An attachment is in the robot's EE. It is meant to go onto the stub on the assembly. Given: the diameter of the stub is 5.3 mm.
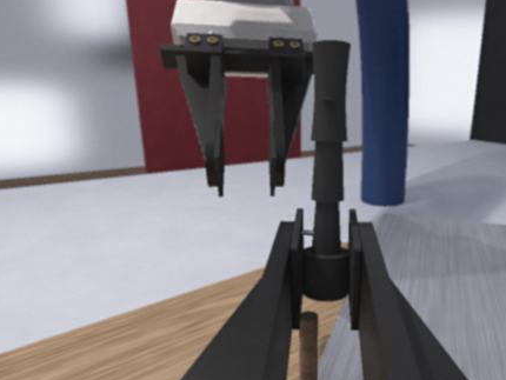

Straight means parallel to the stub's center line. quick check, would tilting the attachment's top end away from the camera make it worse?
yes
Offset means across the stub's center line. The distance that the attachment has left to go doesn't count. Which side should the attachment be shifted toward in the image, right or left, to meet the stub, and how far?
Left, 4.5 mm
